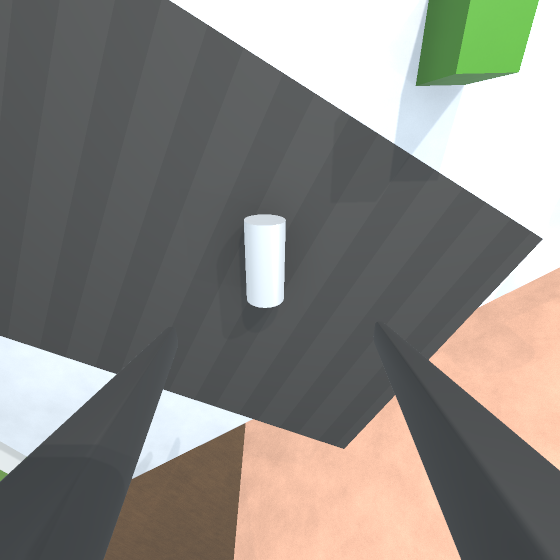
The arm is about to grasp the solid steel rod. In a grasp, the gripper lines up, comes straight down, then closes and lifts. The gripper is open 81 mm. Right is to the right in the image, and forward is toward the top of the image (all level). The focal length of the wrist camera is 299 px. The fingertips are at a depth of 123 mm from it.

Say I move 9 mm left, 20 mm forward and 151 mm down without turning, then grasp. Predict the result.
The fingers miss it, and close on air.
